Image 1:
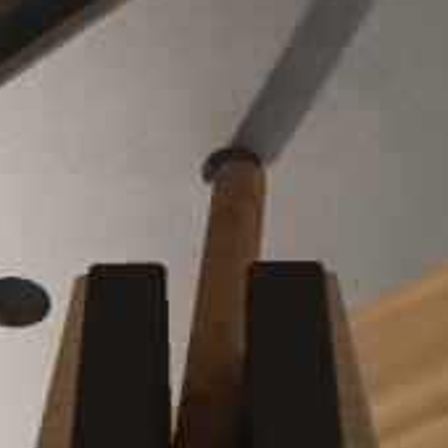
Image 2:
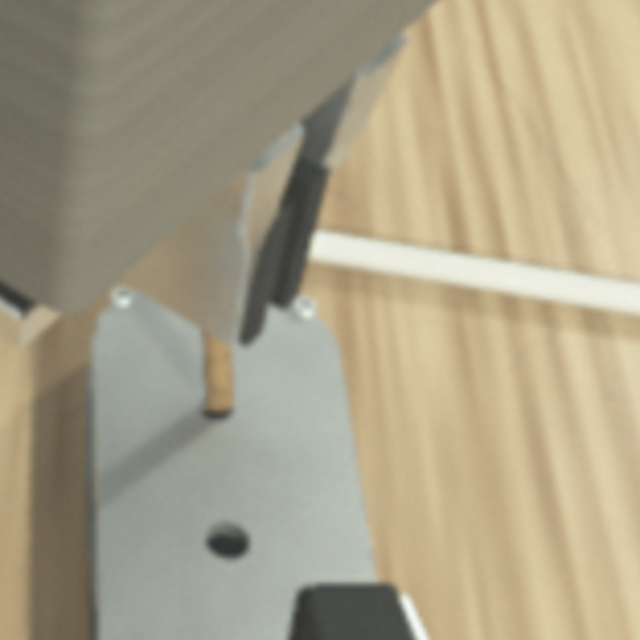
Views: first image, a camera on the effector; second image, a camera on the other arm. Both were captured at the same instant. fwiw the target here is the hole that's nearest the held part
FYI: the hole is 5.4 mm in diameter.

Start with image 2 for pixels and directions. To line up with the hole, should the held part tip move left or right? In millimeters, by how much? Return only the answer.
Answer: 0 mm
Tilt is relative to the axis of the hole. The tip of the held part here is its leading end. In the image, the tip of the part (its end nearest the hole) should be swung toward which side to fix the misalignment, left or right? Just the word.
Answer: left
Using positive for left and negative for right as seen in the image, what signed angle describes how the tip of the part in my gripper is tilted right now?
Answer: -9.1°
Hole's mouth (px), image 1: [233, 171]
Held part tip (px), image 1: [240, 182]
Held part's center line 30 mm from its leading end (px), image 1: [211, 420]
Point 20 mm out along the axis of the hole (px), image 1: [239, 336]
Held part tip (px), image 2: [219, 400]
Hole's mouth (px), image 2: [216, 408]
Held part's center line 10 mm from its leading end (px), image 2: [217, 360]
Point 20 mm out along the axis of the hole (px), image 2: [233, 328]
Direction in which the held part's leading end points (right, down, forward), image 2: [0.12, 0.71, 0.69]
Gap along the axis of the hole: 2 mm
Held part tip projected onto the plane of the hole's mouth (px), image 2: [217, 406]
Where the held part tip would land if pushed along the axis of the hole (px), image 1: [239, 171]
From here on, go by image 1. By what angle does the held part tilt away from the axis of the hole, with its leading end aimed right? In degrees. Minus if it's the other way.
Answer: 5.2
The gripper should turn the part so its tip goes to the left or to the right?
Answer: So the tip goes to the left.
